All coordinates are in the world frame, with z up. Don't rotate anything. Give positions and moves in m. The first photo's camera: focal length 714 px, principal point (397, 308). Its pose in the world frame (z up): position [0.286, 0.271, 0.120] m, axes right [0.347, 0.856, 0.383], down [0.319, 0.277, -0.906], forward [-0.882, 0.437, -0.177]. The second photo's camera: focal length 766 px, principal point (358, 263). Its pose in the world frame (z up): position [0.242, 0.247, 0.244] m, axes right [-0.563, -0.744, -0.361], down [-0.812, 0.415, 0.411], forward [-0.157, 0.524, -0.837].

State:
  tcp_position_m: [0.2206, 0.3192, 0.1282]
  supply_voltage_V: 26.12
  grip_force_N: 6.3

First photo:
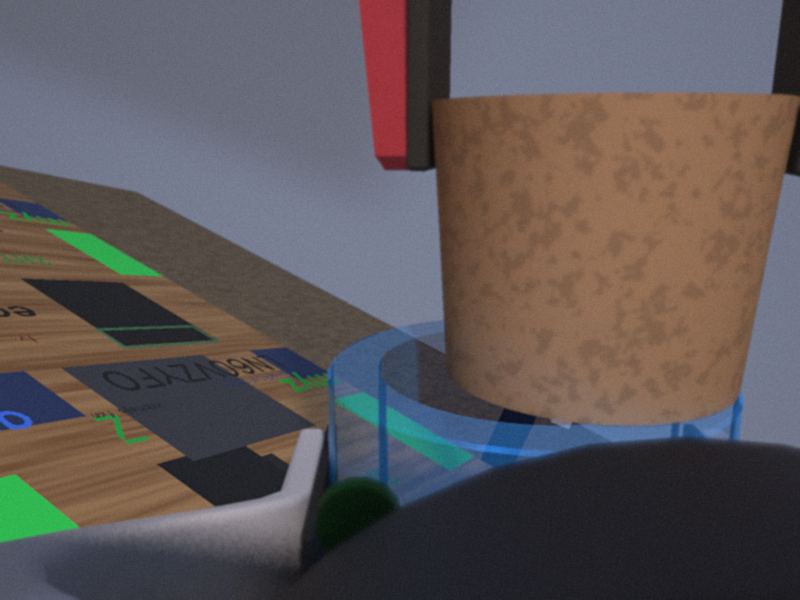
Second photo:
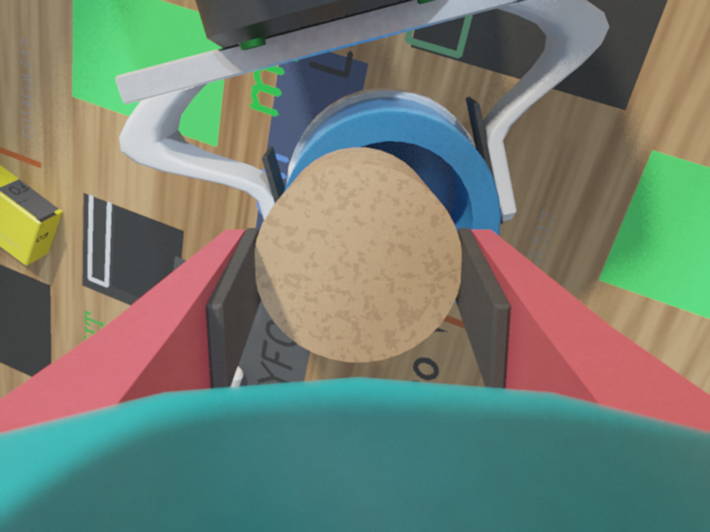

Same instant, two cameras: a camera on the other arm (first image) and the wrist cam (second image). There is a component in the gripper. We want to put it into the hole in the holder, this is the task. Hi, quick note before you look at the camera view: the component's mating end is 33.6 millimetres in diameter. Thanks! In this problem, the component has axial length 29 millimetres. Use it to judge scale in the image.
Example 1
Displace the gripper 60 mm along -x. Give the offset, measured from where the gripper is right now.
[-0.0600, 0.0000, 0.0000]

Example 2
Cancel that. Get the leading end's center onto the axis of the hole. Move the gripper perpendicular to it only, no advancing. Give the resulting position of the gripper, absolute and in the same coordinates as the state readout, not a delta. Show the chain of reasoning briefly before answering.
Now at [0.2206, 0.3192, 0.1282]
Move by [-0.0037, -0.0051, -0.0025]
x: 0.2206 - 0.0037 = 0.2169
y: 0.3192 - 0.0051 = 0.3141
z: 0.1282 - 0.0025 = 0.1257
So: [0.2169, 0.3141, 0.1257]
